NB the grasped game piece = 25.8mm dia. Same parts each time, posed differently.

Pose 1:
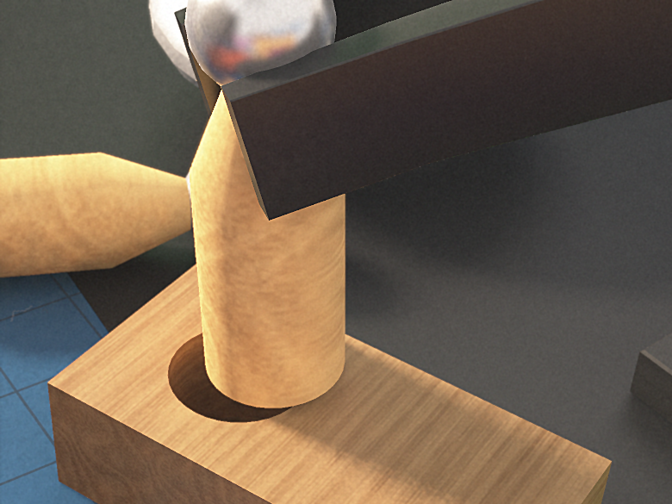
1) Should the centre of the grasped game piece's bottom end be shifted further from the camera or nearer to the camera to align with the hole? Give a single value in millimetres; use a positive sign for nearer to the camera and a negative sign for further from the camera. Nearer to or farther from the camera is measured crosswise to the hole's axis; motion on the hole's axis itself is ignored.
2.3

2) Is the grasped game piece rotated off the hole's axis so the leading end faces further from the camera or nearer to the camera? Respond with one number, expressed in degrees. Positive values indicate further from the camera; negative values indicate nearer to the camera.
0

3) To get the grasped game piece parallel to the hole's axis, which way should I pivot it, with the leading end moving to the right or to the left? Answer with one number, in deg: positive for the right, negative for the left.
-3
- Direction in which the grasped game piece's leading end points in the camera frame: [-0.03, 0.76, 0.65]

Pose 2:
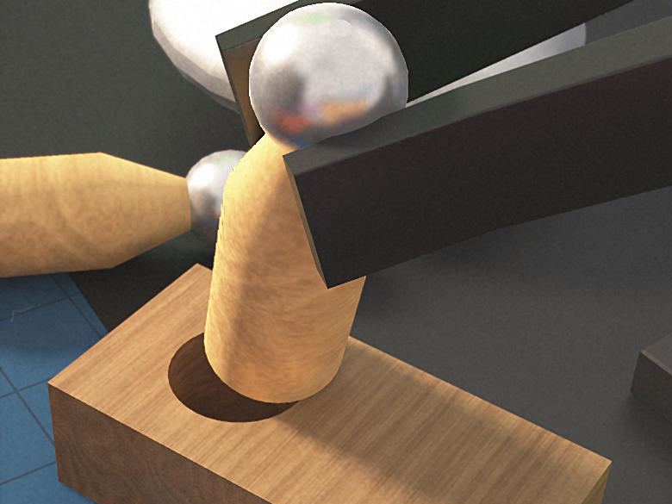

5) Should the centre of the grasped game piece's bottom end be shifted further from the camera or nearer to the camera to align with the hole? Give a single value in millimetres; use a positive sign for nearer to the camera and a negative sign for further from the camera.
3.9

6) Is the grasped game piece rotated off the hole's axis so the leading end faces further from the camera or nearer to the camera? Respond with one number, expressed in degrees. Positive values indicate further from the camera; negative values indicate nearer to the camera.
16

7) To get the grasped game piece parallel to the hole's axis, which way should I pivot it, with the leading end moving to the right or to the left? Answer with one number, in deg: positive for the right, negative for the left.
5
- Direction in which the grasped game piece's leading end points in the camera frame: [-0.19, 0.55, 0.81]

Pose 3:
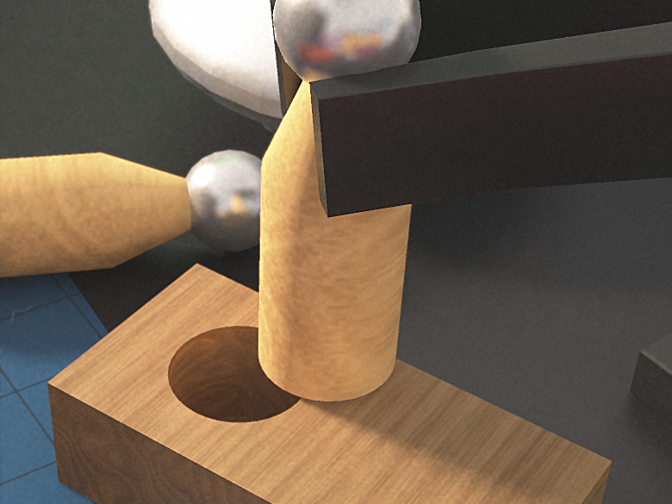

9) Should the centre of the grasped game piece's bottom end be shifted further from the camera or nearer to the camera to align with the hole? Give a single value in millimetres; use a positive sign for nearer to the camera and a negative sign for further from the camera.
5.2

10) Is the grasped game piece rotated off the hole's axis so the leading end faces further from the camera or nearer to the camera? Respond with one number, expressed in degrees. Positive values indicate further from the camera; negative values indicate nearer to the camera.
0

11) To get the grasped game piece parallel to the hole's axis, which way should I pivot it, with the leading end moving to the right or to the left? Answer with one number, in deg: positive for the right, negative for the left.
0
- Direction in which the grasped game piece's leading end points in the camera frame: [-0.08, 0.76, 0.64]

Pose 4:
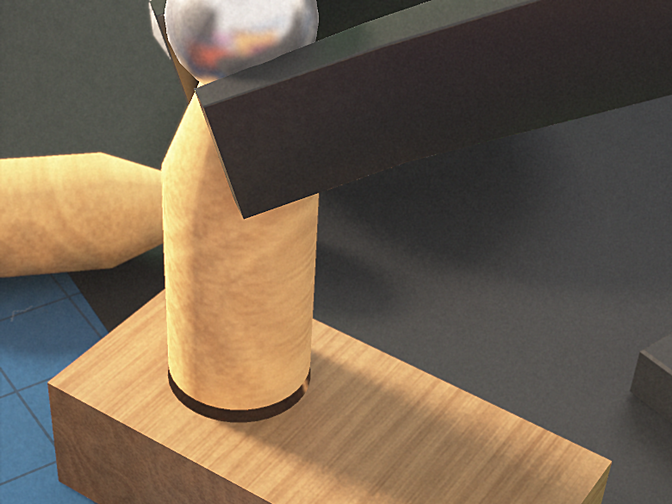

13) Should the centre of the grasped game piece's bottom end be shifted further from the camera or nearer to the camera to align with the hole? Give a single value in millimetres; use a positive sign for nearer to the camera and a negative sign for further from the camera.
0.0

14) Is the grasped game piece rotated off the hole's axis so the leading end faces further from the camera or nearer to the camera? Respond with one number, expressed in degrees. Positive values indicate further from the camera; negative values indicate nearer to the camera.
0

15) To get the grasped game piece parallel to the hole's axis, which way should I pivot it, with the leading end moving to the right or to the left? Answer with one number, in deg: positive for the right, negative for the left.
0
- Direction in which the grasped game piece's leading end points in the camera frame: [-0.08, 0.76, 0.64]

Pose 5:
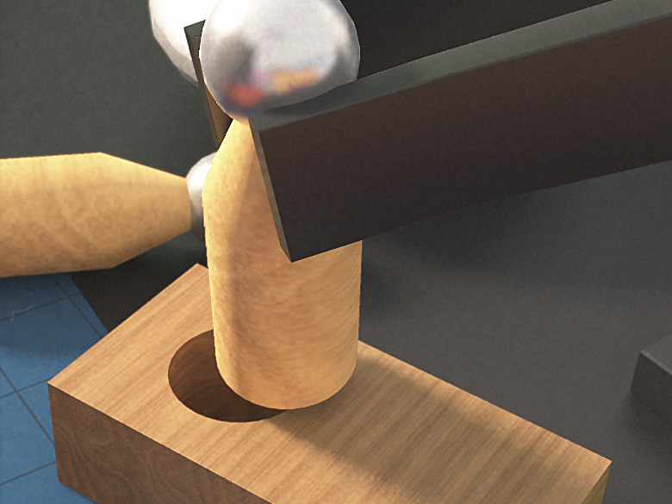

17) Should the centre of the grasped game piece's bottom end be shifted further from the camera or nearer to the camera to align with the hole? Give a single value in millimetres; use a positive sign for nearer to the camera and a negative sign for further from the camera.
0.3

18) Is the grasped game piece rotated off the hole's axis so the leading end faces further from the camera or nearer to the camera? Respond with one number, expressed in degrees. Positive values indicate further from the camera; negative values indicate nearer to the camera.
10

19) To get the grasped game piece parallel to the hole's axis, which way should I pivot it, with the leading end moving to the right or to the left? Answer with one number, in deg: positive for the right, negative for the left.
-2
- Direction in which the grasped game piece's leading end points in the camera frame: [-0.05, 0.63, 0.77]

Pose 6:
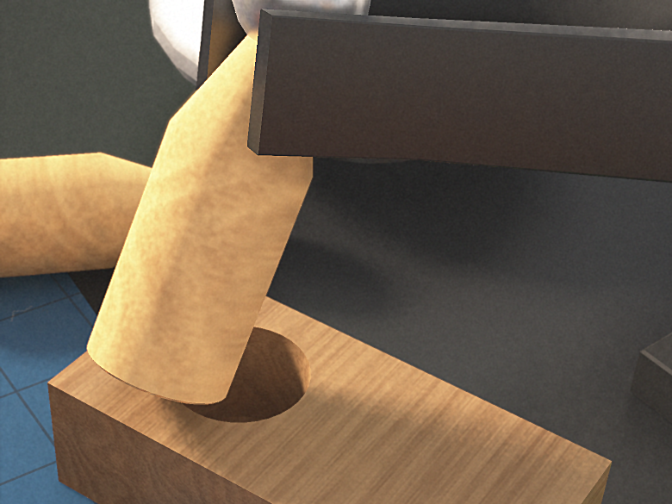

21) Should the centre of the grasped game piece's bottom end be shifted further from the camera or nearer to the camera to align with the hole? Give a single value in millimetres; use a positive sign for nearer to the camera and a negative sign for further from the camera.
-6.4

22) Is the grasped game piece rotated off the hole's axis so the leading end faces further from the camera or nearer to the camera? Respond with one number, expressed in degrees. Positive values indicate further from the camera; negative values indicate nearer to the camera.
-24

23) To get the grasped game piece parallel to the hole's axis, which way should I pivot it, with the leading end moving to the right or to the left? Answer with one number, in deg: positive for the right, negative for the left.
21
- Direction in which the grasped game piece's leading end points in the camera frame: [-0.38, 0.90, 0.21]

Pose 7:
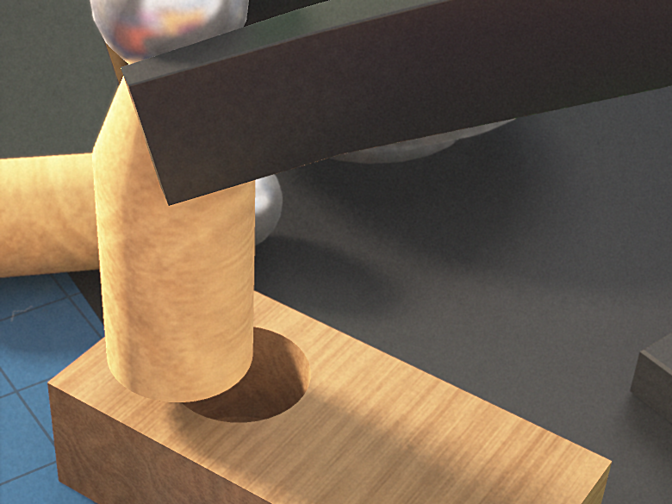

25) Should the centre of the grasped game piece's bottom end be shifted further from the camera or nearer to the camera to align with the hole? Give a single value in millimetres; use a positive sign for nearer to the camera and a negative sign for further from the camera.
-2.6

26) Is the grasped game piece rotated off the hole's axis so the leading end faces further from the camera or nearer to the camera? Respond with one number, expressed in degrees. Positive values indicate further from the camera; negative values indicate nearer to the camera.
0

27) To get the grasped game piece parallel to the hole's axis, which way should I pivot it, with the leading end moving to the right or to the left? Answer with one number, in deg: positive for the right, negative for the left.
0
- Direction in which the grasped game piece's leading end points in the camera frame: [-0.08, 0.76, 0.64]
